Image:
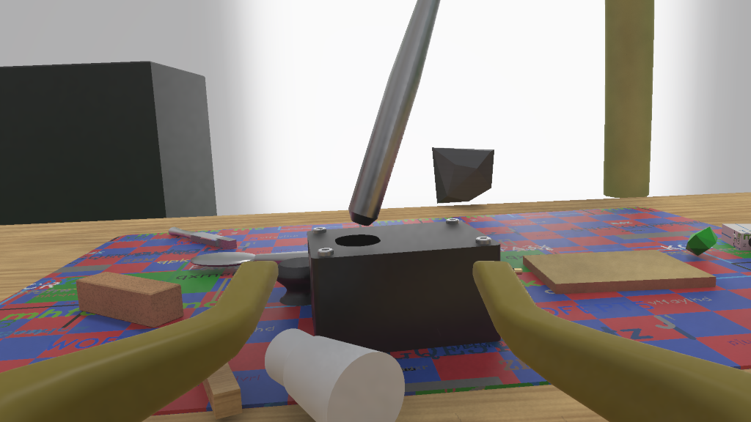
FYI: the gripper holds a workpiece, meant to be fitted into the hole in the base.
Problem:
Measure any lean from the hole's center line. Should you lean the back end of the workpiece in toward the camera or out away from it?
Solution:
toward
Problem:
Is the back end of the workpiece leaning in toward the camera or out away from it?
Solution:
away
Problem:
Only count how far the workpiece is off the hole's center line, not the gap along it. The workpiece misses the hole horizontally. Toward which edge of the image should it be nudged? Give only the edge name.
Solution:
left
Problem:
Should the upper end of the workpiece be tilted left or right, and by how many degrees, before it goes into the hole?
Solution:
Left, 20 degrees
